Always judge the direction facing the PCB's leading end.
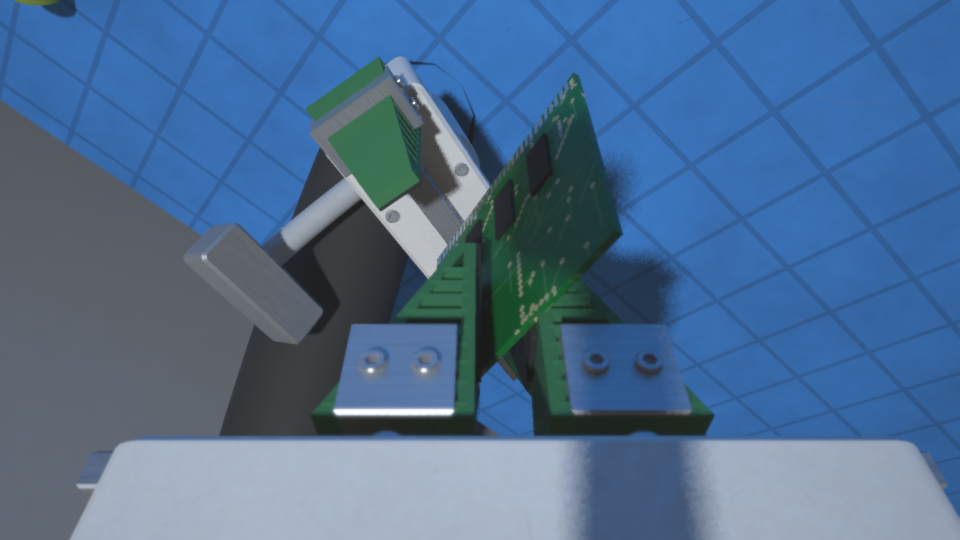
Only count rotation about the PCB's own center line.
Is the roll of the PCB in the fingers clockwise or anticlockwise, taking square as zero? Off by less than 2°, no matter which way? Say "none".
anticlockwise
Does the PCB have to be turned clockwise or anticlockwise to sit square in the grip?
clockwise
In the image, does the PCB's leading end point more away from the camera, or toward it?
away
